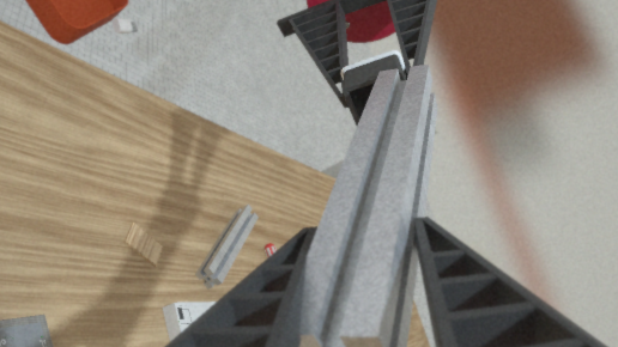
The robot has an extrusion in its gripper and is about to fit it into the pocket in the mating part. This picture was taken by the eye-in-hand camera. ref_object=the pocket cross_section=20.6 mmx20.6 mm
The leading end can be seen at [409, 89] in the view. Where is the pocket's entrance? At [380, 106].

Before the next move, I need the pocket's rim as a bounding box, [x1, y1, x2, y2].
[348, 76, 411, 134]

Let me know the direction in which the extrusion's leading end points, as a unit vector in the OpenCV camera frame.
[0.13, -0.62, 0.77]

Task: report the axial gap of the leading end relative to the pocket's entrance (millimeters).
2.5

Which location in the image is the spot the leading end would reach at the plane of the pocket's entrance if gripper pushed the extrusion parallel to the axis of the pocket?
[408, 87]

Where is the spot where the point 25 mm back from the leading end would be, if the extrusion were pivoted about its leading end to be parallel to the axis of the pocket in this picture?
[415, 116]

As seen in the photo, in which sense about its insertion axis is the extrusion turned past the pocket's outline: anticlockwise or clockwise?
clockwise

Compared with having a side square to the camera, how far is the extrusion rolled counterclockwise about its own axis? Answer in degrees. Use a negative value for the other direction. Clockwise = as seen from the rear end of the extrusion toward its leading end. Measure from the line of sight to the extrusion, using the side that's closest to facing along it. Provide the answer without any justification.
24.1

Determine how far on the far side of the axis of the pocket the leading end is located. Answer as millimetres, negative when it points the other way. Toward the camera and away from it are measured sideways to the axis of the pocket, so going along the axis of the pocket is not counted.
-6.4

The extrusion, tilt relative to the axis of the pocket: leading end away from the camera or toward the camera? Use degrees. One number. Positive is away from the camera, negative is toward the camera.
-2.2

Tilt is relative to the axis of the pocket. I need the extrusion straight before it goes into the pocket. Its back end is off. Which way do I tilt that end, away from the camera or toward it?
Toward the camera.

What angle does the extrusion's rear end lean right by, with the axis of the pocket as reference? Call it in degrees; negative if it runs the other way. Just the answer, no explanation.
-12.0

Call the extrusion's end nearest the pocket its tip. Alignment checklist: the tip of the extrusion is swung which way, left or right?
right

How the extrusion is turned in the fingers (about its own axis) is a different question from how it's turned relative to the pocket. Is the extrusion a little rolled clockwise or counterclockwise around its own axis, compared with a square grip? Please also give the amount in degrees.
9.0° counterclockwise
